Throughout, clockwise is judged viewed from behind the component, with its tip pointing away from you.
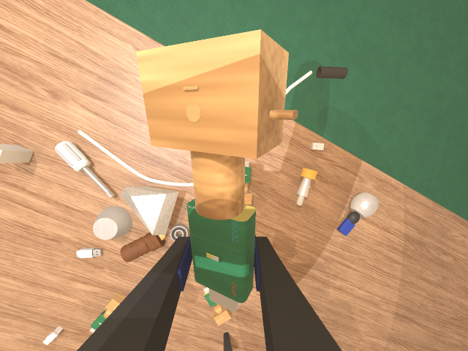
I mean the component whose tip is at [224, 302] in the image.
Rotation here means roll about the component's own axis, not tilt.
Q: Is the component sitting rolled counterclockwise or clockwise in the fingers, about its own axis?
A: Clockwise

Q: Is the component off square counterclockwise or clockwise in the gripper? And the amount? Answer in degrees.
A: Clockwise, 27°
